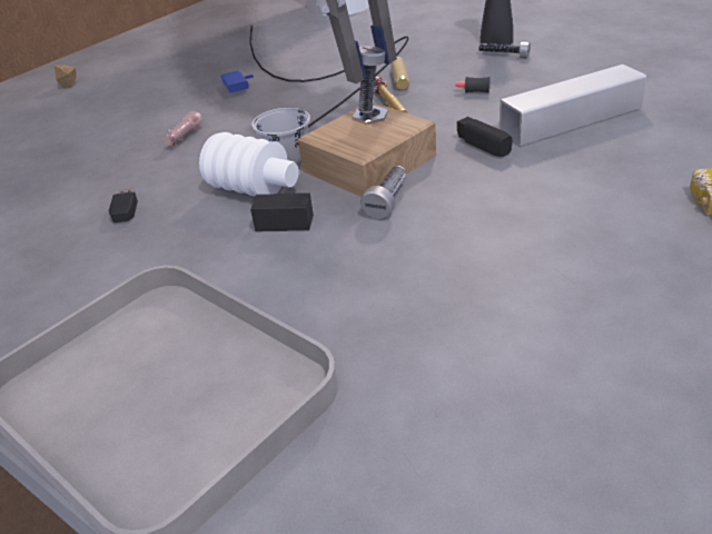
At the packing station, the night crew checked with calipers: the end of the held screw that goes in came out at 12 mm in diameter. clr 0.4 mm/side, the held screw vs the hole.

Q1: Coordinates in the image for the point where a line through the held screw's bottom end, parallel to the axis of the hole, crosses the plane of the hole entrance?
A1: [365, 111]
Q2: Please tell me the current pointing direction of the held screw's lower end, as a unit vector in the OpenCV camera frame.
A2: [-0.07, 0.84, 0.55]
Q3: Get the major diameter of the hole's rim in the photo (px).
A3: 16
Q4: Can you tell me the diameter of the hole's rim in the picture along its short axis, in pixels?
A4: 7
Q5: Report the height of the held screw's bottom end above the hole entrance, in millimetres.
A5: 1.1
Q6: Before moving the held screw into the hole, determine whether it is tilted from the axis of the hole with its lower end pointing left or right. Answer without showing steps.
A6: Left
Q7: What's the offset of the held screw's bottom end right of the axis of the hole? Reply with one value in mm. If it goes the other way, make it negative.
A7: -3.3
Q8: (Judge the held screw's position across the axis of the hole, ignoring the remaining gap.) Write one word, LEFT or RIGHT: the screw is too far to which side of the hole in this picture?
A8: LEFT
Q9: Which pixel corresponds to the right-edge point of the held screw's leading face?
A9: [372, 110]
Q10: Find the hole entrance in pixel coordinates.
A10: [369, 113]
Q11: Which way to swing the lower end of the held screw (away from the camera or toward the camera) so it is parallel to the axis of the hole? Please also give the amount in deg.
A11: 4° away
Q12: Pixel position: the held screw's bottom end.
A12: [365, 110]
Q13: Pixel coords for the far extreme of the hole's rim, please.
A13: [369, 109]
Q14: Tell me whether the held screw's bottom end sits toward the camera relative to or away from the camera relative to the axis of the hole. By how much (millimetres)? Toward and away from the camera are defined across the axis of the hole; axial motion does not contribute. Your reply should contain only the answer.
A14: 3.0 mm away
